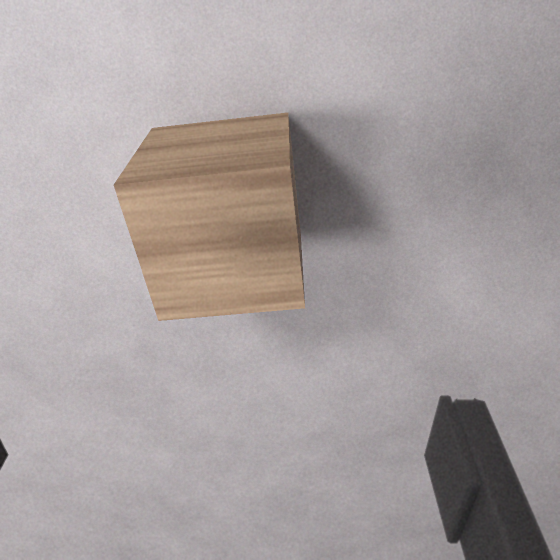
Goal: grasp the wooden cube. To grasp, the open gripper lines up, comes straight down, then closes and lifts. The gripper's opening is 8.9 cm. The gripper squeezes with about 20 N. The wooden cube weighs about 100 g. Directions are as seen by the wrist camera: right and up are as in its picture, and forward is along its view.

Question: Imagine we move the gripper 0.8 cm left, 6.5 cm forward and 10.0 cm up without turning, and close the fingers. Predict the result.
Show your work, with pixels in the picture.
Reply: Open fingertips: [83, 69] and [348, 69]
Their height above the table: 2.1 cm
Way in: clear.
Between the pads: nothing. They close 1.1 cm to the side of it.
Answer: The fingers miss it, and close on air.
